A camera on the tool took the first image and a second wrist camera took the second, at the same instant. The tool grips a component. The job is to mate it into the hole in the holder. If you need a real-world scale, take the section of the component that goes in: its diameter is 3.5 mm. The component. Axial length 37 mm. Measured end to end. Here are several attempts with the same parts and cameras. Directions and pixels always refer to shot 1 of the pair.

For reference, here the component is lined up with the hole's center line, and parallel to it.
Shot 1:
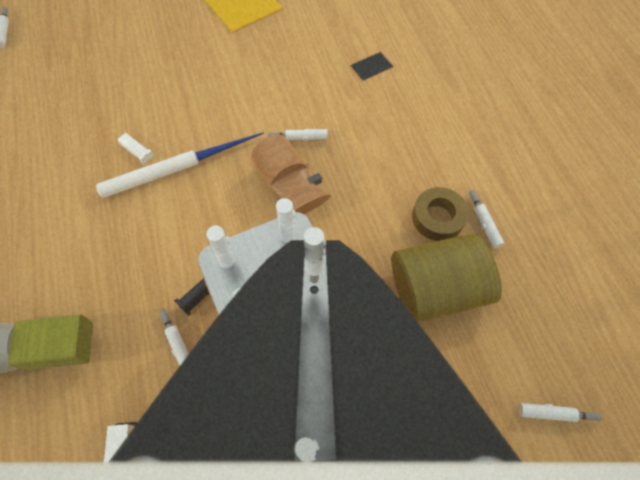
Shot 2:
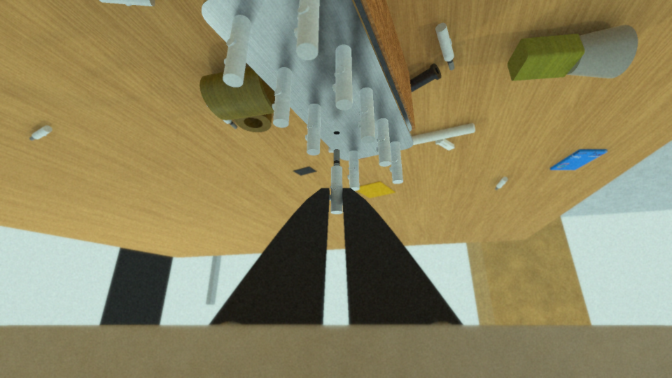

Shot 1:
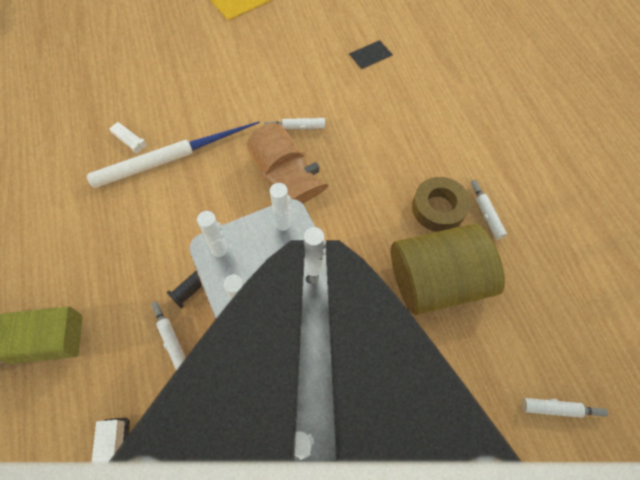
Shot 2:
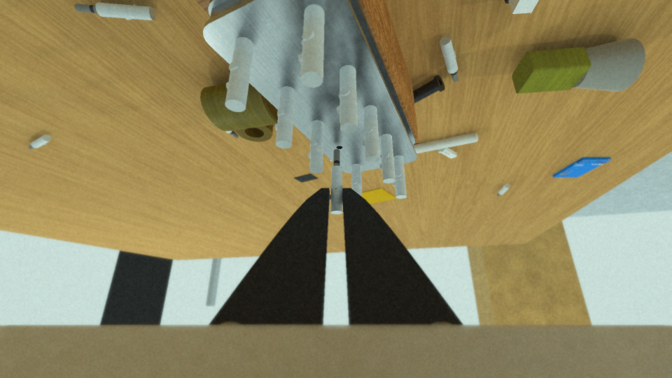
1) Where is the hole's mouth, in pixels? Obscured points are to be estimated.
(310, 279)

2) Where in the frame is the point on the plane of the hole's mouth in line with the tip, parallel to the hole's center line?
(314, 281)

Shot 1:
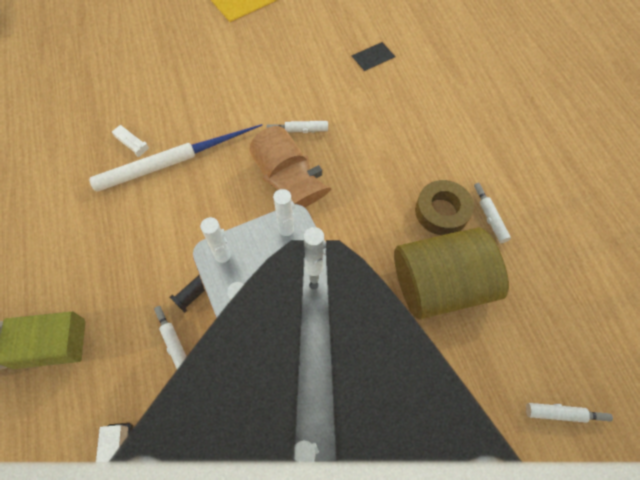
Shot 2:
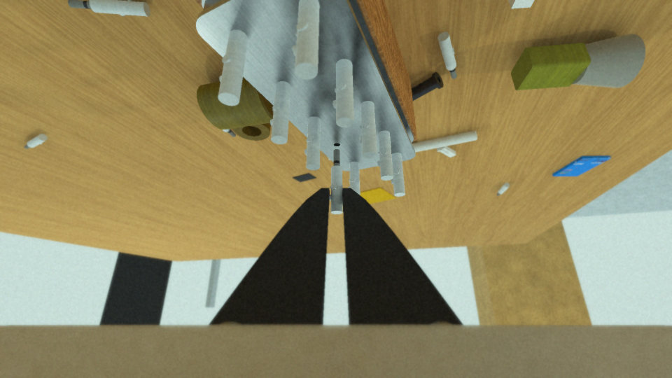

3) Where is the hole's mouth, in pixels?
(313, 285)

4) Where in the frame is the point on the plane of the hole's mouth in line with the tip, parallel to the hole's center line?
(314, 282)
